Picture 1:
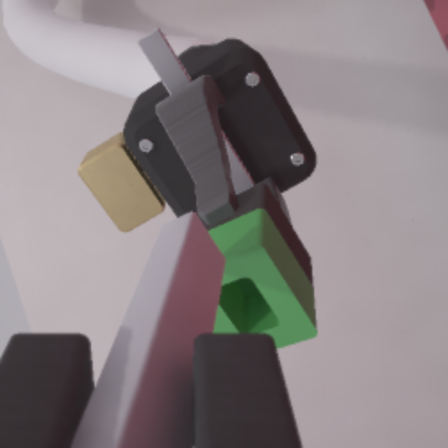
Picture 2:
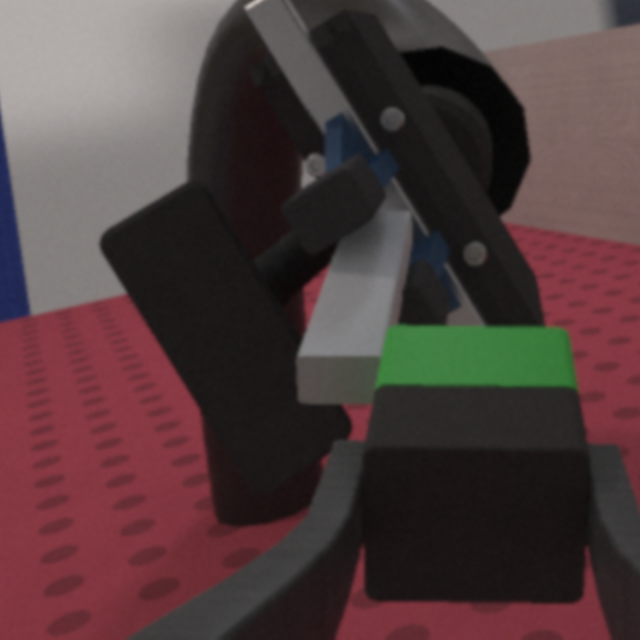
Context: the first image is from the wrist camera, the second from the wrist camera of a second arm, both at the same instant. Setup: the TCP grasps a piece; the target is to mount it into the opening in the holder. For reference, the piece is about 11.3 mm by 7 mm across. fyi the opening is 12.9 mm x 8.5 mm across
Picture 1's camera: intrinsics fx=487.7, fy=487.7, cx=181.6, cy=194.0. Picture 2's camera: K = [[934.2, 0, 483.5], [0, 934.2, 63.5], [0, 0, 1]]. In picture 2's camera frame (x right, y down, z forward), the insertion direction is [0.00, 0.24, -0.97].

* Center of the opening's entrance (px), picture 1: [245, 307]
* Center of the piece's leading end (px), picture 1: [193, 243]
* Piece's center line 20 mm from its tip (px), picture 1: [170, 325]
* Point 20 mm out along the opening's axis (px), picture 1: [236, 395]
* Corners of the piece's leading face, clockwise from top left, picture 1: [159, 226], [193, 210], [227, 261], [193, 274]
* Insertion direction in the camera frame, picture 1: [0.18, -0.47, 0.86]
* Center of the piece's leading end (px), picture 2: [340, 380]
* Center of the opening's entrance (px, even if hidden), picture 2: [477, 392]
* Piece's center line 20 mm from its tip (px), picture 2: [360, 305]
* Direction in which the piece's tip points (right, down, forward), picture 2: [0.00, 0.24, -0.97]
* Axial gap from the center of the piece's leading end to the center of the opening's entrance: 2.5 mm
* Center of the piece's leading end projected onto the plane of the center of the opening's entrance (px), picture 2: [337, 391]
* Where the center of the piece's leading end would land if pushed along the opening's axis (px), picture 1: [196, 235]
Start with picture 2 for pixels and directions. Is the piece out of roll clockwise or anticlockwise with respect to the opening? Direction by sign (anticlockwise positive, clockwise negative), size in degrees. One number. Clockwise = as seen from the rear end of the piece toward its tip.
-1
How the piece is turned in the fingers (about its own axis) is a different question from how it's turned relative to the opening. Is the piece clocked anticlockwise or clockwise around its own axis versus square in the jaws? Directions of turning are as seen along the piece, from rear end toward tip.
Anticlockwise
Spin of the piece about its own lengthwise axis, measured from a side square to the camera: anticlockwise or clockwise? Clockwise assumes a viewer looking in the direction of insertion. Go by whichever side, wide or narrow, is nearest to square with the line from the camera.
Clockwise
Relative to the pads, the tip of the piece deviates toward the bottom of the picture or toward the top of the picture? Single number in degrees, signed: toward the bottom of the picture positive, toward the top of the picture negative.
10
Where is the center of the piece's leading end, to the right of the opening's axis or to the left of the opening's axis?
Left
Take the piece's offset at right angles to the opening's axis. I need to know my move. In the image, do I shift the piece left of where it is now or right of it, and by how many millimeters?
Right of it, 17.7 mm
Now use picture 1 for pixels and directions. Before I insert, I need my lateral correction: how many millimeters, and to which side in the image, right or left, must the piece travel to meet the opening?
11.2 mm, right
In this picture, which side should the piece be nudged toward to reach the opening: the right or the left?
It should be nudged toward the right.
